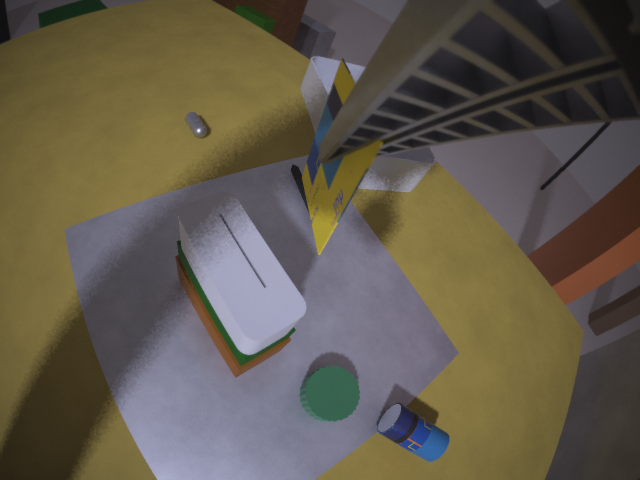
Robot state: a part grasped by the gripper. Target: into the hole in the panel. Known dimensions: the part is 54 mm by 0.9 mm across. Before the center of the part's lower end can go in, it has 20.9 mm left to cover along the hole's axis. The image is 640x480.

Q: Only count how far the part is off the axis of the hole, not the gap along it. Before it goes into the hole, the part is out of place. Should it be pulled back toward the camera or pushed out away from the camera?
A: Pulled back
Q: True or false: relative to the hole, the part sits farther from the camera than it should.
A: True
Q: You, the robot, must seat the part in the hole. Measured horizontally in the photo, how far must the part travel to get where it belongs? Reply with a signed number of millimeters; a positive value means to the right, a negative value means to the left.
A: -30.2 mm
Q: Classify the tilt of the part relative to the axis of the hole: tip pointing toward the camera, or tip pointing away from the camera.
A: Away
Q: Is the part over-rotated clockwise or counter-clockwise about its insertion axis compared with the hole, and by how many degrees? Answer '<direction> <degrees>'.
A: clockwise 24
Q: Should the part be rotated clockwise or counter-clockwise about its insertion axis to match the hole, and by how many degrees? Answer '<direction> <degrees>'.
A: counter-clockwise 24
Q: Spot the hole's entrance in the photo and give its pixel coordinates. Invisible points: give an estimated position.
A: [241, 249]
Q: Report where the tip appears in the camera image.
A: [310, 213]
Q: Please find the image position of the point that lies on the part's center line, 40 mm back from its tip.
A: [328, 169]
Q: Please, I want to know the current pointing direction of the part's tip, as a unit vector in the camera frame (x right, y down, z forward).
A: [-0.24, 0.47, 0.85]
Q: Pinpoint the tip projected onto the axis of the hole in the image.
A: [245, 229]
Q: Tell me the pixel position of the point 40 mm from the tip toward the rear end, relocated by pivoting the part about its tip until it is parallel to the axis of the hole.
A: [334, 166]
